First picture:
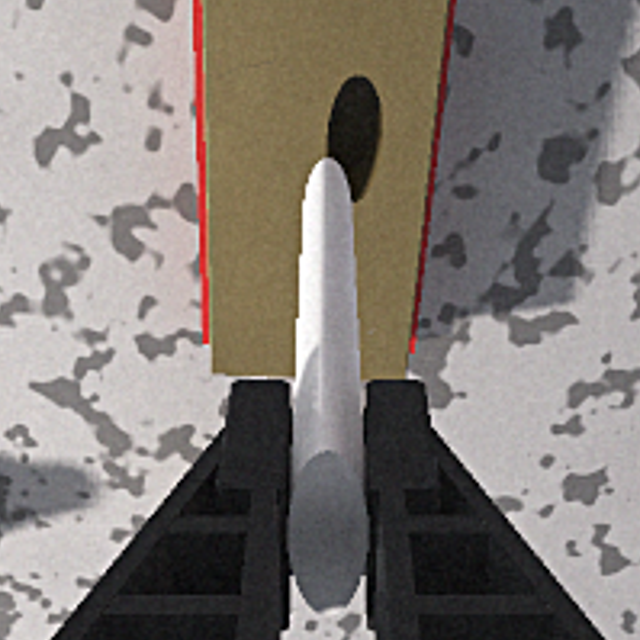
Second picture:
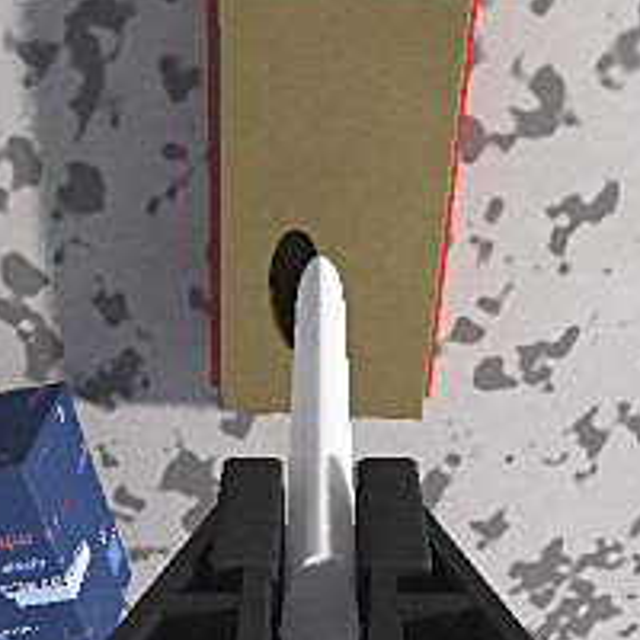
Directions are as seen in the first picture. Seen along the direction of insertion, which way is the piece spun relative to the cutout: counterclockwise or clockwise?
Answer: It's spun counterclockwise.
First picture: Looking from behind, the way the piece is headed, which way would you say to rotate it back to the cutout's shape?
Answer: Clockwise.
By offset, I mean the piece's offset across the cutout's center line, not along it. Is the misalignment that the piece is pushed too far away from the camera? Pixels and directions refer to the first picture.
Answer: Yes
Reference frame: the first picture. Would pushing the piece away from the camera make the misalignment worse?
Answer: Yes
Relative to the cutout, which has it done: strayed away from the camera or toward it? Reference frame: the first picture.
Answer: away
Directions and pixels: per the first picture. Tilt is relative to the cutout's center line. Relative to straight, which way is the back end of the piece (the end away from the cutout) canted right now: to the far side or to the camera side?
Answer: Camera side
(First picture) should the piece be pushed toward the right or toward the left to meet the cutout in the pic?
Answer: toward the right
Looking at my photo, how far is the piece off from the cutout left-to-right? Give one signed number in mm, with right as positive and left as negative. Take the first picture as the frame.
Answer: -5.5 mm
